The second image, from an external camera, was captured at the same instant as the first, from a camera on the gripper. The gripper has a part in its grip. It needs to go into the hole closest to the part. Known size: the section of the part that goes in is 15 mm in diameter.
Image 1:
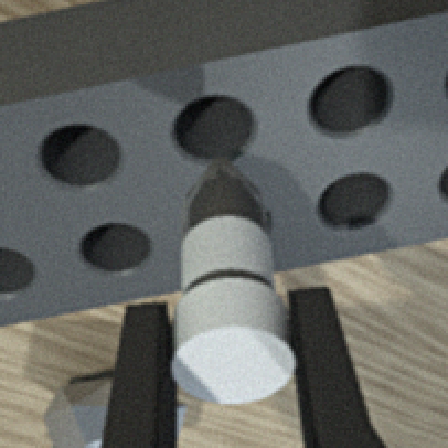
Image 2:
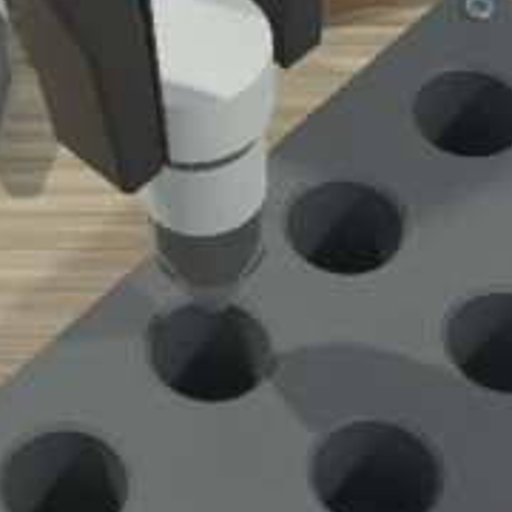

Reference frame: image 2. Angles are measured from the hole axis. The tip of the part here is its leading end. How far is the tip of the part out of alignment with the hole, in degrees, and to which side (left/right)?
6 degrees, right
